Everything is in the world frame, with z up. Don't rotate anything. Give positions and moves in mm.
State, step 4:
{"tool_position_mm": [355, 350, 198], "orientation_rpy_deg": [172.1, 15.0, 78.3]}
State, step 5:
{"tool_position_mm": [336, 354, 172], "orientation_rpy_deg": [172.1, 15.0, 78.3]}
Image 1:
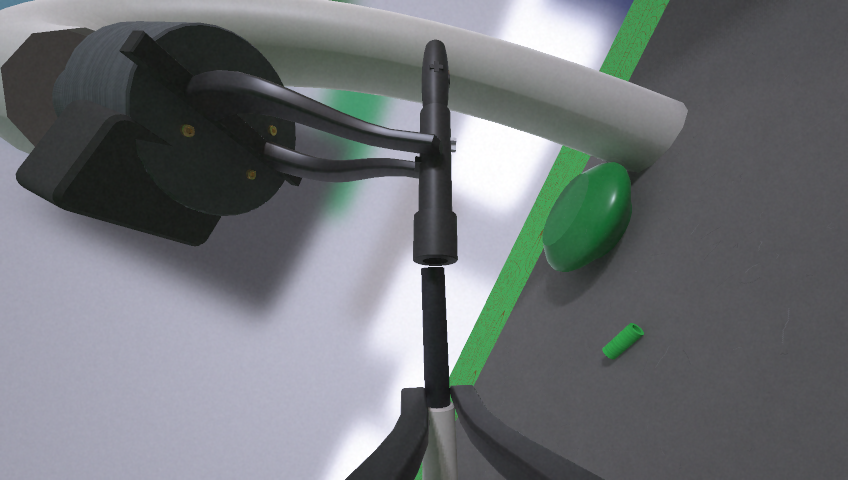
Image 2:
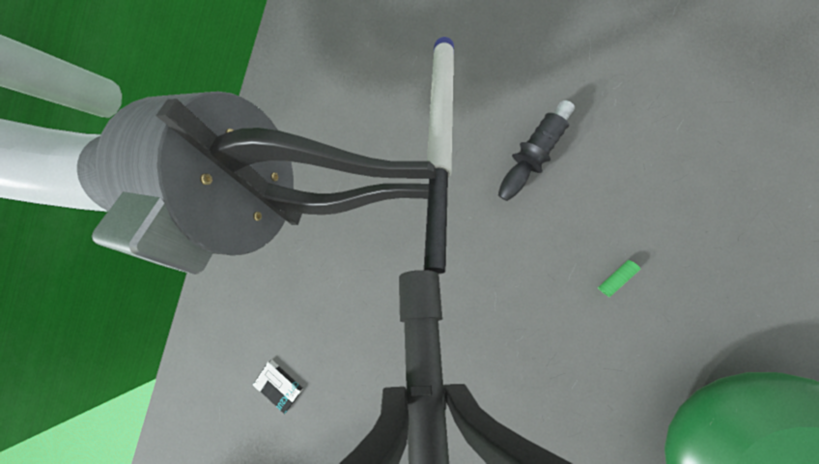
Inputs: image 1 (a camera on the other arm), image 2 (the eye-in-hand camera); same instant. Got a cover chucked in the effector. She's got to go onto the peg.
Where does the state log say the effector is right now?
[336, 354, 172]
